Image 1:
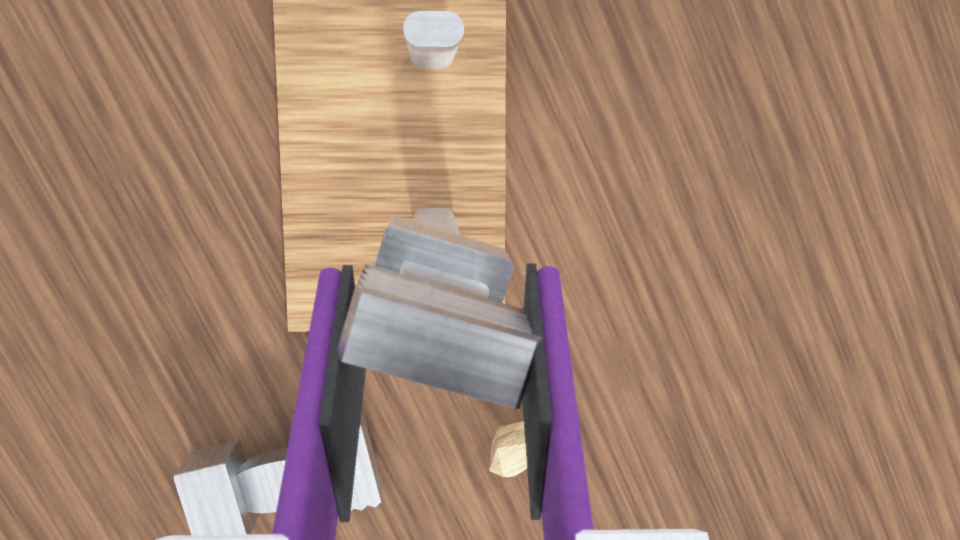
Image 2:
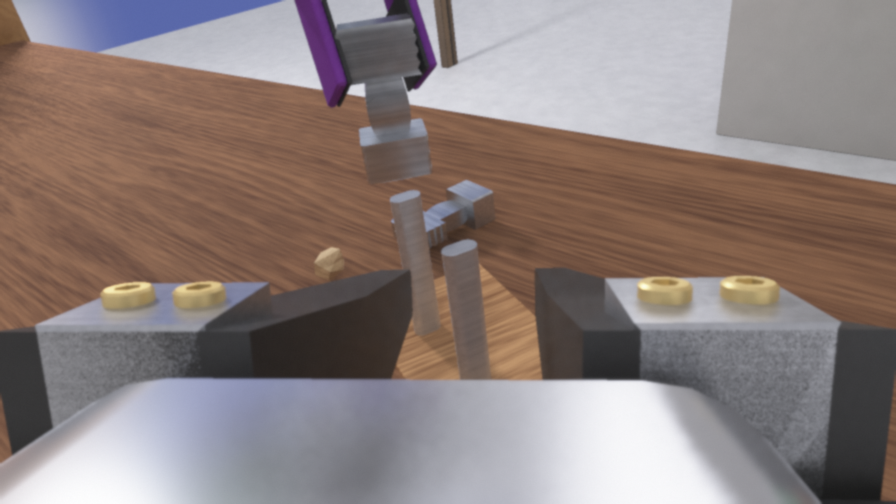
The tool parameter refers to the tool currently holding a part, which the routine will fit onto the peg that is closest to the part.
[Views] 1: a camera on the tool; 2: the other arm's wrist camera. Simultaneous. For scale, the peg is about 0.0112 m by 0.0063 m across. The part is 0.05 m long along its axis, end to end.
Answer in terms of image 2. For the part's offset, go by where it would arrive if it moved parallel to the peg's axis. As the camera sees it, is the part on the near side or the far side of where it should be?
the far side
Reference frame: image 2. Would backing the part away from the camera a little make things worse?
Yes
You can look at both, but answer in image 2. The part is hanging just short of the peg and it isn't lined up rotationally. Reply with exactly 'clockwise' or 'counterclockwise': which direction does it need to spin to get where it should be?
counterclockwise
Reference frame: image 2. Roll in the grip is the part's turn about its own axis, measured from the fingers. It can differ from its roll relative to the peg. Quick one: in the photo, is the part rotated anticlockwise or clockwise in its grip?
It's rotated clockwise in its grip.
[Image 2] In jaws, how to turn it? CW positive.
-17°
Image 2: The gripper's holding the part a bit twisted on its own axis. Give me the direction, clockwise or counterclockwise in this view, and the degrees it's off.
Clockwise, 17°
